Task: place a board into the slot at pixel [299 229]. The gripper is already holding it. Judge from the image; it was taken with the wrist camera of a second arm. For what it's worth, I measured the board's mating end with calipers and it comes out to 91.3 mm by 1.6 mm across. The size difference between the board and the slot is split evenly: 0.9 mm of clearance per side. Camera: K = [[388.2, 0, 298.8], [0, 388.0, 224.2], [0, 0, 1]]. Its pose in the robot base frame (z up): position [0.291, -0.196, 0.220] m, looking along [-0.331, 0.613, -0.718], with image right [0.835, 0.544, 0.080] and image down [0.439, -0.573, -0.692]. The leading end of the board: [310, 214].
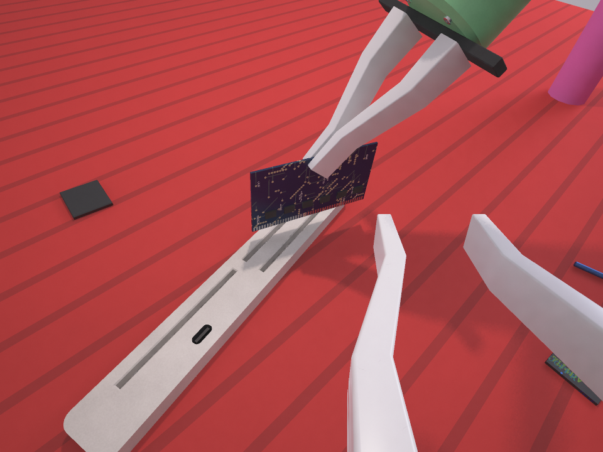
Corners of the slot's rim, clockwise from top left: [328, 195], [332, 197], [264, 271], [260, 268]
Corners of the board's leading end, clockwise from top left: [254, 229], [359, 198], [360, 199], [255, 231]
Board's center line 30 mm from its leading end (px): [314, 183]
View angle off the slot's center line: 43.4°
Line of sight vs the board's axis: 45.0°
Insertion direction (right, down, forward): [-0.08, 0.69, 0.72]
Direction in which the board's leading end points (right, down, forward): [-0.07, 0.68, 0.73]
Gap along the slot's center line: 8.7 mm
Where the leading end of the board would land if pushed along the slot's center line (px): [309, 222]
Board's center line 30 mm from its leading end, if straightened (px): [314, 182]
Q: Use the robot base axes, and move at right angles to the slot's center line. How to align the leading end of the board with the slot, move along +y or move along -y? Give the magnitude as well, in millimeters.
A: -y, 10.8 mm
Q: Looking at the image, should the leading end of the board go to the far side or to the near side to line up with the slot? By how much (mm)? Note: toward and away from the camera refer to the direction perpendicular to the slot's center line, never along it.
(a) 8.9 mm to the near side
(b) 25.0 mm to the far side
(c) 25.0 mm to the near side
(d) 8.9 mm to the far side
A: a
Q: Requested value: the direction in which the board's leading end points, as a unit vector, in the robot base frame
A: [0.00, 0.02, -1.00]
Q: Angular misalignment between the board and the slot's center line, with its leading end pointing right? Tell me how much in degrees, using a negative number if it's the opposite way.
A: 0.5
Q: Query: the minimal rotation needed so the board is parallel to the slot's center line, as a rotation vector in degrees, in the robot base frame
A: [-1, 0, 0]
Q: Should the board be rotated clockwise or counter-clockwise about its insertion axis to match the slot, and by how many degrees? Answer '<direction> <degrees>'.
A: counter-clockwise 31.2
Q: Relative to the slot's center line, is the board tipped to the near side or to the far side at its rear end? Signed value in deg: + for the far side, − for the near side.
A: -0.9
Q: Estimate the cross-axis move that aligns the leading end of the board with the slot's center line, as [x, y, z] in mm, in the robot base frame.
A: [-1.5, -10.8, 0.0]
